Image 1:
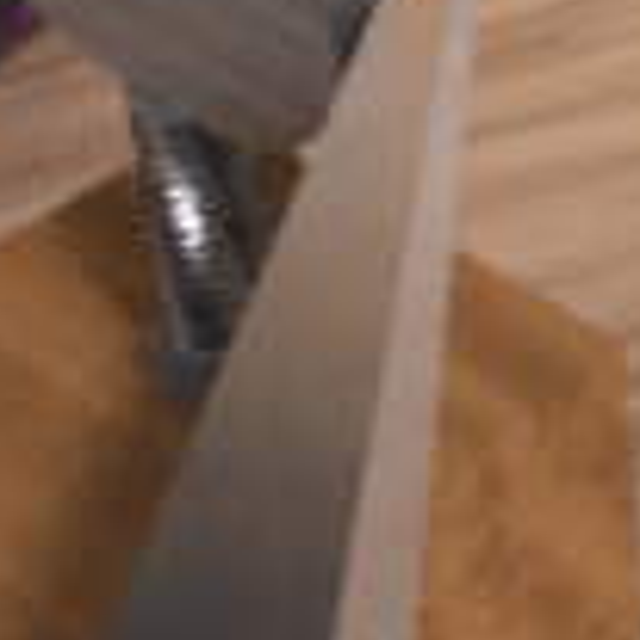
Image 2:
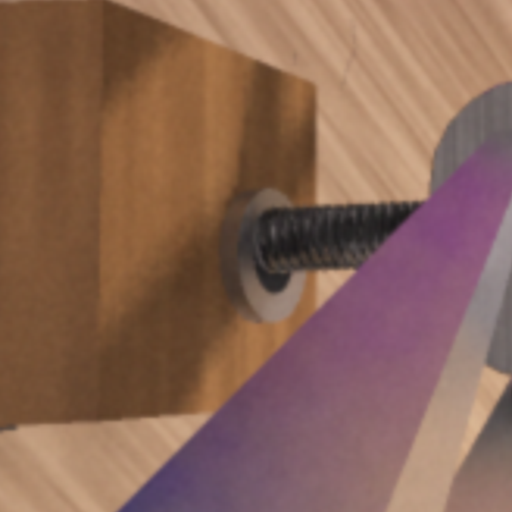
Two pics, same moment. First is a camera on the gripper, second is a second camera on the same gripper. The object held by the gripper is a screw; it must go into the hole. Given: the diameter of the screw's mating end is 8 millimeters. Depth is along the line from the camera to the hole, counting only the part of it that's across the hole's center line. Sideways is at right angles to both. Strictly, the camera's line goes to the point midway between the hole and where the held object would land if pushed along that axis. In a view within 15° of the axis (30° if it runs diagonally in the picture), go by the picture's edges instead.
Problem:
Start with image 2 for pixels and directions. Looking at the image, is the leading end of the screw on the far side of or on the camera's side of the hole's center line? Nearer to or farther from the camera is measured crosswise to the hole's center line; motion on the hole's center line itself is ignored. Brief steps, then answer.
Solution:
Image 2: tip at [269, 240], hole at [273, 255]
Image 1: tip at [234, 324], hole at [267, 325]
Let g be the gap along the axis, d the offset away from image 2's camera, and s the offset downward in image 2
s ≈ -1.8 mm
In image 2 it looks -0.4 mm out along the axis: 0.89 g + 0.46 d = -0.4
In image 1 it looks -2.1 mm across the axis (right is positive): 0.77 d + 0.63 s = -2.1
Solving: g = 0.2 mm, d = -1.3 mm
Answer: camera's side
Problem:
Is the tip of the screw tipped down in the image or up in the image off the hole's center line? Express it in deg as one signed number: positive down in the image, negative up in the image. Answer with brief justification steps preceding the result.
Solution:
Tip at [269, 240]
10 mm back along its center line: [354, 236]
If it were straight, that would be at [354, 236]
The difference has a component of 0.0 px up in the image
At about 8.56 px/mm, that's 0.0 / 8.56 = 0.0 mm
Its tail end leans asin(0.0 / 10) = 0° that way
Answer: 0
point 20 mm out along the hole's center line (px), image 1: [227, 84]
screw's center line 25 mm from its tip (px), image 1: [179, 17]
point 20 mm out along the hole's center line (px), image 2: [443, 247]
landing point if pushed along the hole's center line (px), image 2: [267, 240]
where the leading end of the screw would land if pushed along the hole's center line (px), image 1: [234, 326]
